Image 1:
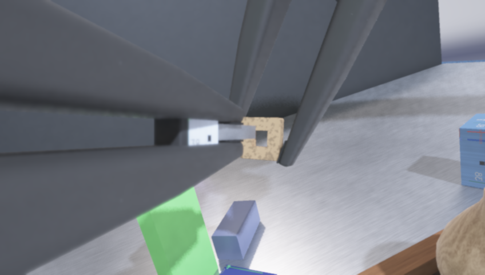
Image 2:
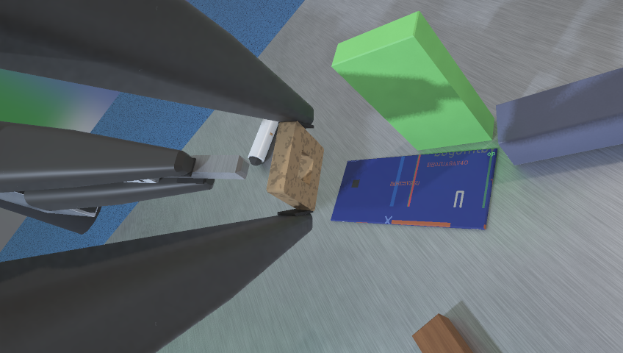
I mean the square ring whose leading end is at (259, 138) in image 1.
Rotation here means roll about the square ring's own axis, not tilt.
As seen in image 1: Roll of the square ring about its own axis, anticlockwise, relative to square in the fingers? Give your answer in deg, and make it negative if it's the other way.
19.6
